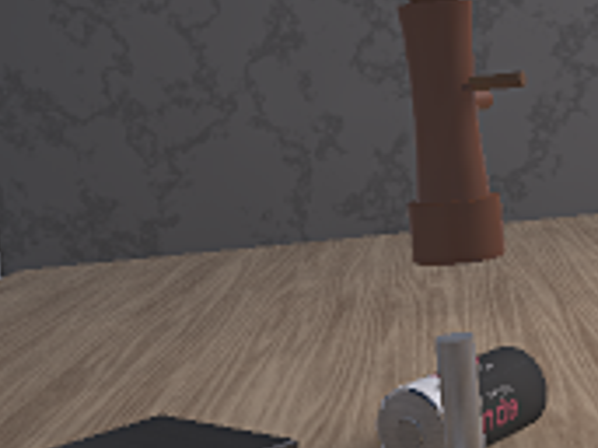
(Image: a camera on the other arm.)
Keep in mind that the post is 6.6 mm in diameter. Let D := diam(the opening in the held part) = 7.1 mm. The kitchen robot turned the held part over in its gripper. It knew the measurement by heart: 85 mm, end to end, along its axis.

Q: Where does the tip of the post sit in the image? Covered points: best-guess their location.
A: [454, 336]
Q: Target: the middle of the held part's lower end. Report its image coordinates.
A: [459, 258]
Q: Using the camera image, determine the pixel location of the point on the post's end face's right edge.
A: [473, 334]
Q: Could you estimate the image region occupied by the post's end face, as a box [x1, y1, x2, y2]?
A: [434, 332, 473, 341]
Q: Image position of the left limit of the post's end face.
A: [434, 338]
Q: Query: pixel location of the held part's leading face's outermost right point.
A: [505, 253]
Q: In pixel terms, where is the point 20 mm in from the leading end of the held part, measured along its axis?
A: [447, 137]
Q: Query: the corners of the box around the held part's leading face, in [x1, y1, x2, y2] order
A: [413, 251, 505, 266]
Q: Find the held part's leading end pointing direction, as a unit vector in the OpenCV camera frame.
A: [0.09, 0.99, 0.11]
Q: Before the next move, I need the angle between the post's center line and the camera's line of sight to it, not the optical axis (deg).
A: 78.2
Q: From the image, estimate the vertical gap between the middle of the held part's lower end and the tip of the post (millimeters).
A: 13.5
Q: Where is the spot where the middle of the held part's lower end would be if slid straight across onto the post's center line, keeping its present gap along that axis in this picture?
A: [446, 257]
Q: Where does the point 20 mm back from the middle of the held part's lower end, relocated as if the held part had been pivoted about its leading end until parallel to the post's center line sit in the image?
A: [447, 137]
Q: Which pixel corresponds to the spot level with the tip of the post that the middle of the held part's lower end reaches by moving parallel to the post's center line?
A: [467, 338]
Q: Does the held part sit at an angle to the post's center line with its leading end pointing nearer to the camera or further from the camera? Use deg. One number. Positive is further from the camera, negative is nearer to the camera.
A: -0.6
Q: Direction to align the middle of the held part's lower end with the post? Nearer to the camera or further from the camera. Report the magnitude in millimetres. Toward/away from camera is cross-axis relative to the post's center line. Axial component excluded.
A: Unclear from this view: somewhere between 3.0 mm nearer and 9.0 mm further. A closer look or another angle would help.
